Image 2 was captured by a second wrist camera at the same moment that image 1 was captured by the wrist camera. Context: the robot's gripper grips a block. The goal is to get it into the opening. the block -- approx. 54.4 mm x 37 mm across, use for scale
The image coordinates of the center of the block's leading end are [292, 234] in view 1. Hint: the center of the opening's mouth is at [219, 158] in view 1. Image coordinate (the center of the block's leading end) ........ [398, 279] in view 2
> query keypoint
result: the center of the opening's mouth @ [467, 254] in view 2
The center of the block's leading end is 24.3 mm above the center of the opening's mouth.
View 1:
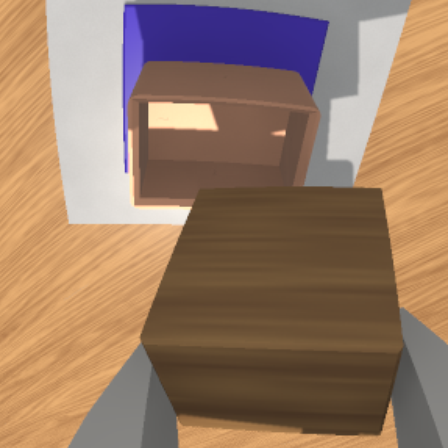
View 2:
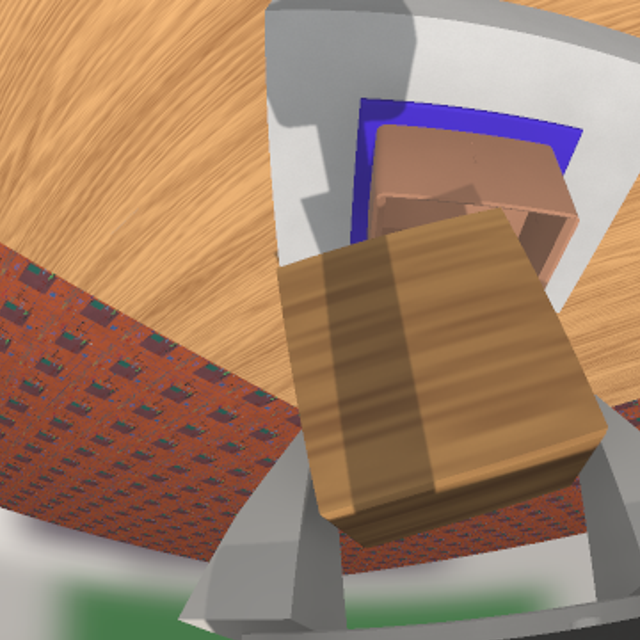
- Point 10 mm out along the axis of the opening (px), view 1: [220, 173]
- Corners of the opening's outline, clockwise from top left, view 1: [138, 104], [310, 116], [289, 207], [139, 201]
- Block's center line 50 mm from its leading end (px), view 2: [454, 454]
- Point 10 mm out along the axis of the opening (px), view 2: [470, 277]
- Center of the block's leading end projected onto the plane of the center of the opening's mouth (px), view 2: [396, 219]
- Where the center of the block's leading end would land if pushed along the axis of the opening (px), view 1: [282, 192]
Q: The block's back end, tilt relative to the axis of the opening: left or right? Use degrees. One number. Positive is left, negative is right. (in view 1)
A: 12
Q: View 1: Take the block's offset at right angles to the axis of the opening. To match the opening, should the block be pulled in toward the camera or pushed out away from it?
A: Pulled in
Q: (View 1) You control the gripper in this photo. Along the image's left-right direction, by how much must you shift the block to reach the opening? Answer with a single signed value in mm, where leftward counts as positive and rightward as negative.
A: +20 mm
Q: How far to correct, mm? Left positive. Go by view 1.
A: 20 mm
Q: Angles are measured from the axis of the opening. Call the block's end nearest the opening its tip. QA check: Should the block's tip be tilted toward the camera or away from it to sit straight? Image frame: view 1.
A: The tip should be tilted 3° toward the camera.
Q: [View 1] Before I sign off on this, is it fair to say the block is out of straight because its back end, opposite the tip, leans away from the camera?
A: No
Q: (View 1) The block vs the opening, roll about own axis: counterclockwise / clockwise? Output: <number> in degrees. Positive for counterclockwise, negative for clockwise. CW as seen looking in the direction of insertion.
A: 14
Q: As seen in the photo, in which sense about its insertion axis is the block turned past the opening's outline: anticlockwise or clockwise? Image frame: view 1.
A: anticlockwise
